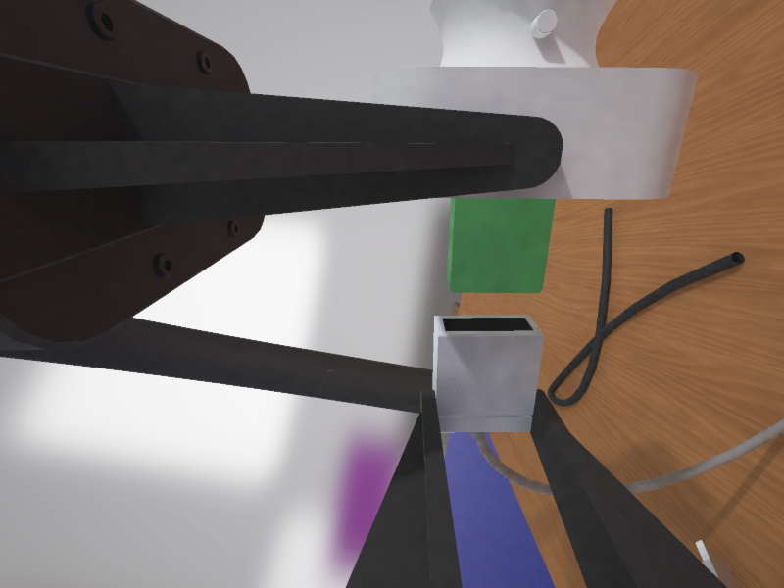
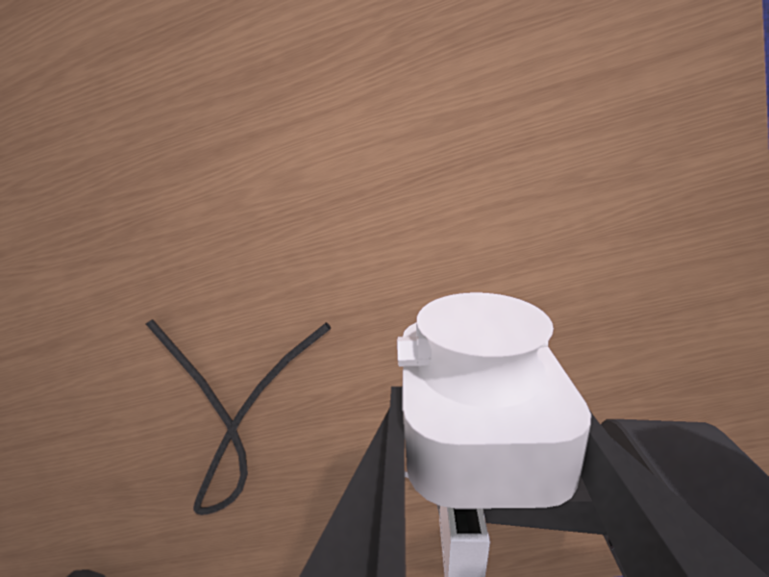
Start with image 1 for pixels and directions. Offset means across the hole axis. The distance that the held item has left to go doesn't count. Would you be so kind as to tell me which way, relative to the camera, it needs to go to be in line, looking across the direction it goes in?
Away from the camera
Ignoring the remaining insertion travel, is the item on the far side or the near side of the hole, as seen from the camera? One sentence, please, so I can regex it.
It is on the near side.
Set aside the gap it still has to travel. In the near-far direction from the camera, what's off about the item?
It's too near the camera.
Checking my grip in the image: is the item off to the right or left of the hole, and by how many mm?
Right, 0.8 mm
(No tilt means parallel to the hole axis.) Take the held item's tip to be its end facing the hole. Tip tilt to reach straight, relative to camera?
2° away from the camera.
